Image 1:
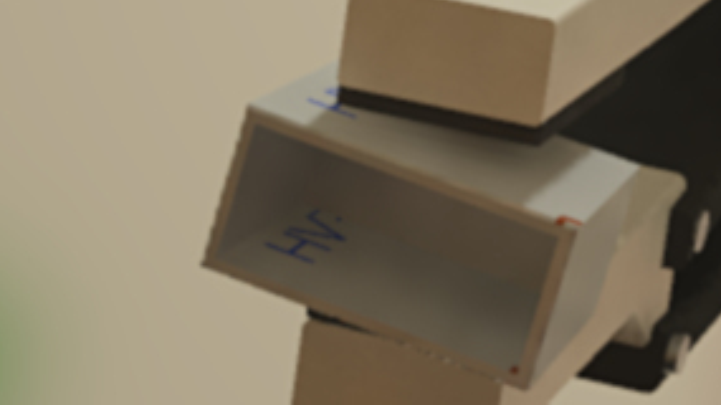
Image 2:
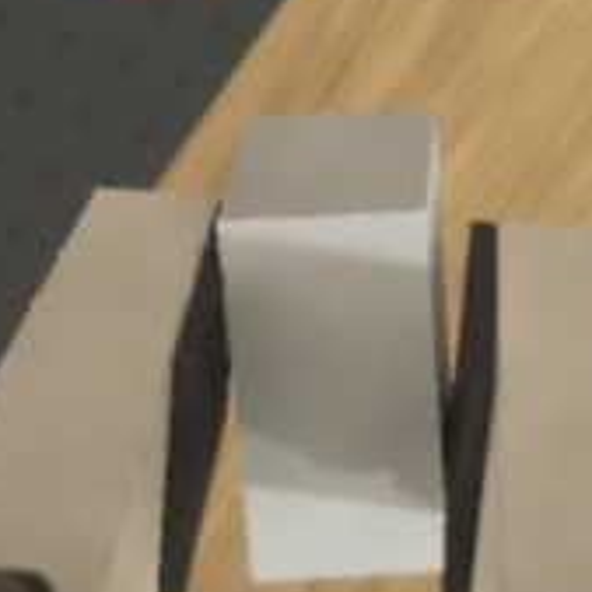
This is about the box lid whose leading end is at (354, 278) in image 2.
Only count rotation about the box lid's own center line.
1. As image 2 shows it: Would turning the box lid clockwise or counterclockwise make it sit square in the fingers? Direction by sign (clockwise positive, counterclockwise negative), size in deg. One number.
+9
